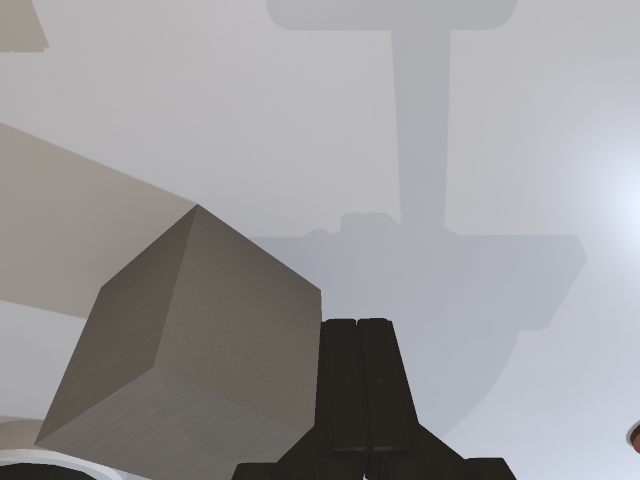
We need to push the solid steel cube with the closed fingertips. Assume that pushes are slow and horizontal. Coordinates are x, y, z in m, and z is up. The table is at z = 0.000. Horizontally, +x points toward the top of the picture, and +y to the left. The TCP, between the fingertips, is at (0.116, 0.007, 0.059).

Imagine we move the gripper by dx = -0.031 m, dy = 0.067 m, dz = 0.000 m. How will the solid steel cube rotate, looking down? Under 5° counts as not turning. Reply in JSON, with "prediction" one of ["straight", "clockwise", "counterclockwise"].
{"prediction": "counterclockwise"}

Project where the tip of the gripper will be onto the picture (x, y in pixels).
(127, 401)

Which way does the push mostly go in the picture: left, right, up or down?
left

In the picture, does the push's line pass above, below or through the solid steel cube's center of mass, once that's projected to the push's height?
Above it
